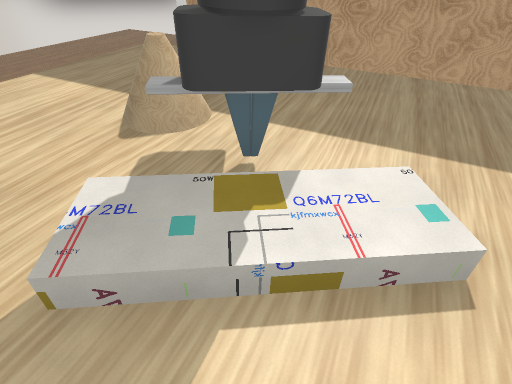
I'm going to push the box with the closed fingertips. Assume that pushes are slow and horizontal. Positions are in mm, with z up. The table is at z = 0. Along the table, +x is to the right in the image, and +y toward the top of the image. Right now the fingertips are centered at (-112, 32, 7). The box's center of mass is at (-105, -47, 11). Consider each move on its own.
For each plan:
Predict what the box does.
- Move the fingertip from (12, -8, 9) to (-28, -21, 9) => It slides along with almost no turn.
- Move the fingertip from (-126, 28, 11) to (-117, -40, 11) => It slides, and turns counterclockwise by about 5° (seen from above).
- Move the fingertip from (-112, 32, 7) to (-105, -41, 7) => It slides along with almost no turn.
